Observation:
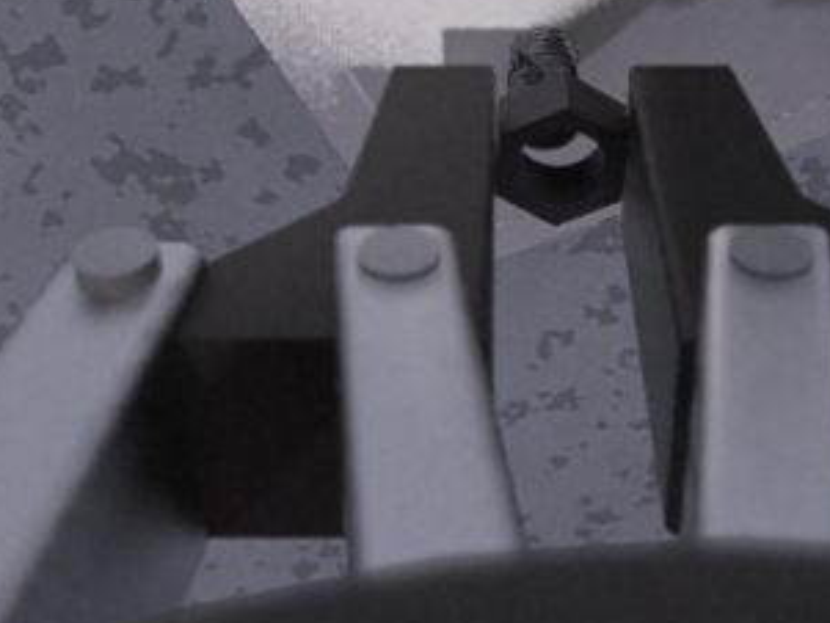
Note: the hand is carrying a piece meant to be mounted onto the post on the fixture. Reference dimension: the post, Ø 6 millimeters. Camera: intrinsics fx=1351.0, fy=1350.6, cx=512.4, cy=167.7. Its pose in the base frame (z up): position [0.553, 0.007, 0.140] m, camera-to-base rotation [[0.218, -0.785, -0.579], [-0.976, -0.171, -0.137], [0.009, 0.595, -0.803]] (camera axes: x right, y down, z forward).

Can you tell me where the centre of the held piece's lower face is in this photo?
(558, 129)
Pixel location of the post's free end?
(545, 122)
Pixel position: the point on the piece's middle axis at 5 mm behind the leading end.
(561, 168)
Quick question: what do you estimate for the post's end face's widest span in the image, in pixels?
74
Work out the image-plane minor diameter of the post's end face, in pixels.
61
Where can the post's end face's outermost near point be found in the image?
(543, 91)
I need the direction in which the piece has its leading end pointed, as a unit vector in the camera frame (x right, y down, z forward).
[-0.01, -0.60, 0.80]
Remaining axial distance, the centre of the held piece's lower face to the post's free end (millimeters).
1.1 mm
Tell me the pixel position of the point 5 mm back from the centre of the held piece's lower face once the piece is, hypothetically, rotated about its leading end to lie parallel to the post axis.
(561, 168)
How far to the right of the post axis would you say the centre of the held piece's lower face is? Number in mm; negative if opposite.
+1.0
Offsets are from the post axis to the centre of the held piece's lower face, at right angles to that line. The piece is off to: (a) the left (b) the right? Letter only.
b
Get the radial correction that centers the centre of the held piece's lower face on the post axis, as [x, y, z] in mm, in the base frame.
[-0.3, 0.9, 0.0]
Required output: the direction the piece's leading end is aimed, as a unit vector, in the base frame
[0.00, 0.00, -1.00]
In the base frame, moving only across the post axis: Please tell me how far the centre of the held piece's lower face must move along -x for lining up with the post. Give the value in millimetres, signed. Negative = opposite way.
+0.3
